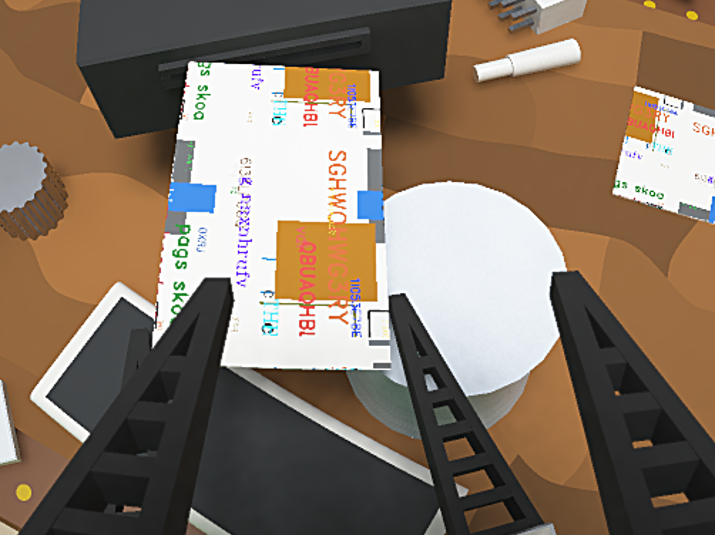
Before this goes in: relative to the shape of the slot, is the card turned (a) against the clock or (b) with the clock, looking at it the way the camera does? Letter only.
b

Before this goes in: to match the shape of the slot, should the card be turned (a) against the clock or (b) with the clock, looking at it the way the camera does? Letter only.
a

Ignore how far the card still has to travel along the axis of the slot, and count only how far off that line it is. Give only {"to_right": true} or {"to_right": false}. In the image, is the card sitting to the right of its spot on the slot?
{"to_right": true}

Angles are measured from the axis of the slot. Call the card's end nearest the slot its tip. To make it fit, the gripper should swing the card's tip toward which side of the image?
Left

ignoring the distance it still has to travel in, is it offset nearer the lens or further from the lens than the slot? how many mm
nearer the lens, 2 mm

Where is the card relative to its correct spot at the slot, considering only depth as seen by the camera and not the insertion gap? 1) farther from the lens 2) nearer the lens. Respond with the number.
2
